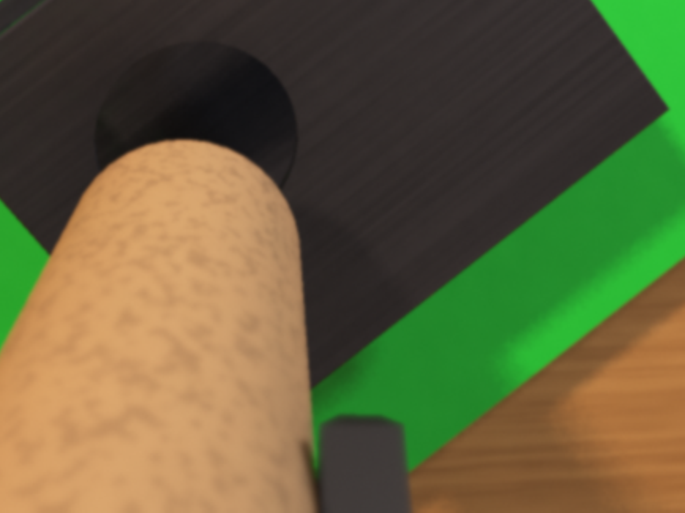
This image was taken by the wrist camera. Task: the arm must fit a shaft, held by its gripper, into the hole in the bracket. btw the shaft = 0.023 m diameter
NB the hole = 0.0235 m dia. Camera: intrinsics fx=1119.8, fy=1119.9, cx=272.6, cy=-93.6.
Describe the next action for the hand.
Swing the shaft's rear end 6.1 deg to the right and 5.5 deg away from the viewer, pivoting on its leading end. Shift the shaft 2.9 mm to the right and 4.6 mm toward the viewer. Then slide it straight in.
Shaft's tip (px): (183, 255)
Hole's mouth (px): (197, 140)
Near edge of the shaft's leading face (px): (170, 141)
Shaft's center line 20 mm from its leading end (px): (163, 346)
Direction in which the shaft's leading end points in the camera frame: [0.00, -0.06, 1.00]
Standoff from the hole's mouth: 19.2 mm
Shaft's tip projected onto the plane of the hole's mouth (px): (176, 181)
